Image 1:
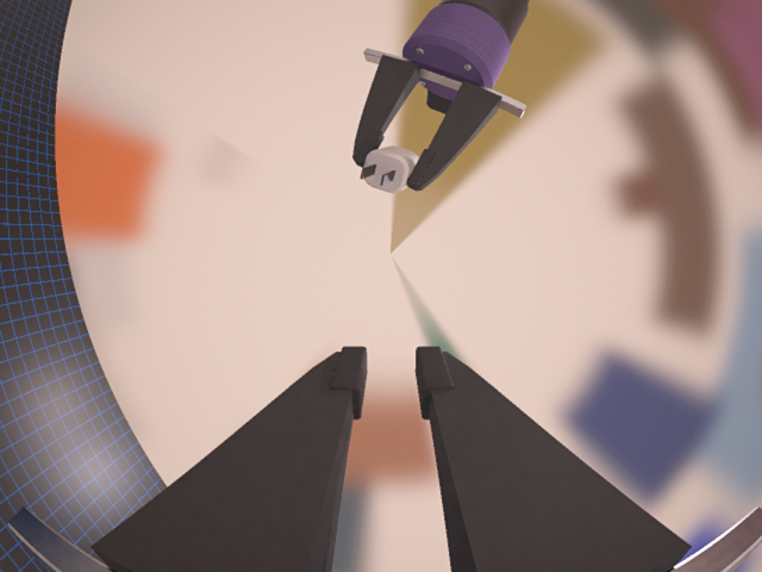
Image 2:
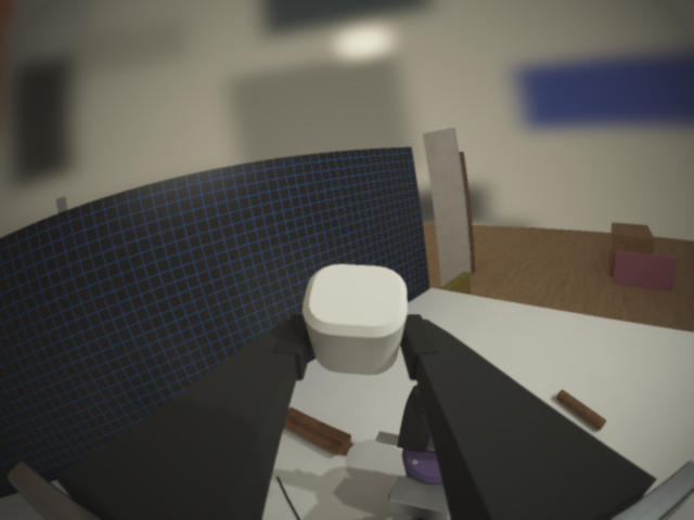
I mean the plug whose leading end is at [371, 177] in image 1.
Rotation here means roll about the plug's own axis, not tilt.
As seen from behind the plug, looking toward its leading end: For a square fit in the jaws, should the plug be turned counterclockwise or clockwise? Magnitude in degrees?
Counterclockwise, 5°
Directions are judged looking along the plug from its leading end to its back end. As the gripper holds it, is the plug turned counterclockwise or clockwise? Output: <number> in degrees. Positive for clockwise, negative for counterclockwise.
-5
